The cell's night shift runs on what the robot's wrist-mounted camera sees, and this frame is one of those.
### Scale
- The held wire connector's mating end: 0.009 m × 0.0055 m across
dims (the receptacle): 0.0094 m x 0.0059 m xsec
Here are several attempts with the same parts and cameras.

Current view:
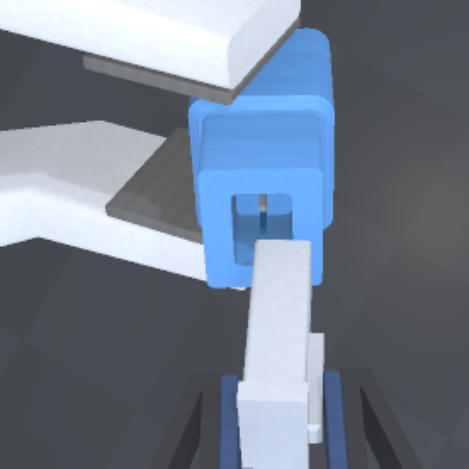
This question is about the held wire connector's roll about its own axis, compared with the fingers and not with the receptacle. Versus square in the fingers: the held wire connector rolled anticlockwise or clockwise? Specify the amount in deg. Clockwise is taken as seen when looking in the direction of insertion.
0°
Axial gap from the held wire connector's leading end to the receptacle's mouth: 0.6 mm

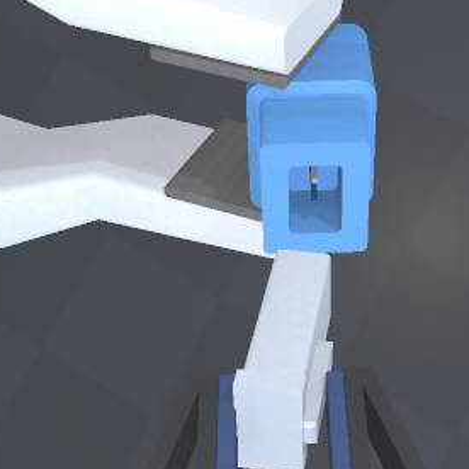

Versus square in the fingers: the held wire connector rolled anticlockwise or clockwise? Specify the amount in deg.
0°
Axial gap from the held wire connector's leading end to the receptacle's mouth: 12.6 mm

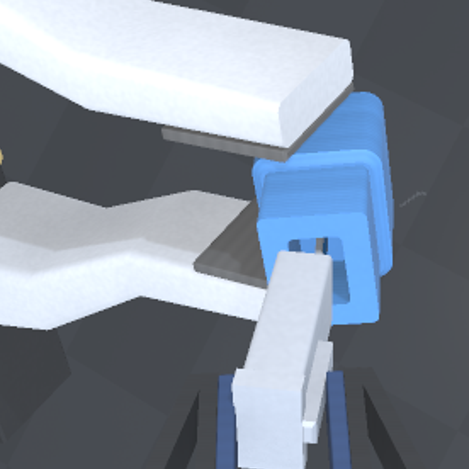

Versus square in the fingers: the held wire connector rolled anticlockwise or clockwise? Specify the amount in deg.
Anticlockwise, 1°
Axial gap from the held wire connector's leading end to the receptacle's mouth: 7.4 mm

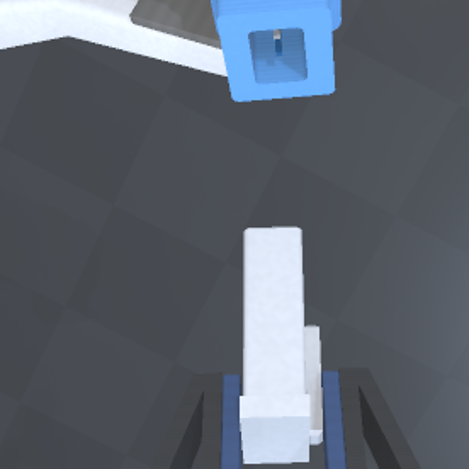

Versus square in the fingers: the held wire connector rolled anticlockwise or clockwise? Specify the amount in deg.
0°
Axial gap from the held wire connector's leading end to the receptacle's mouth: 23.4 mm

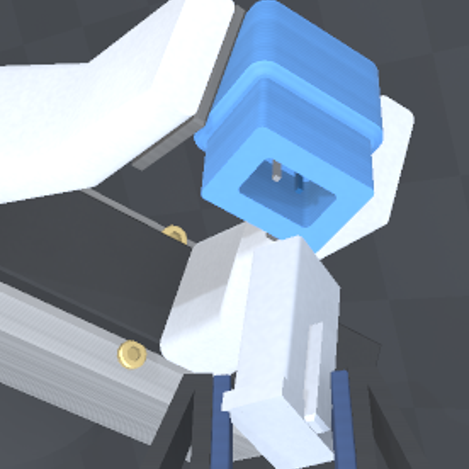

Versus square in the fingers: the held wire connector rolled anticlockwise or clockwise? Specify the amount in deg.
Anticlockwise, 28°
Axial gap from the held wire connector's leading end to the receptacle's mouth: 10.8 mm
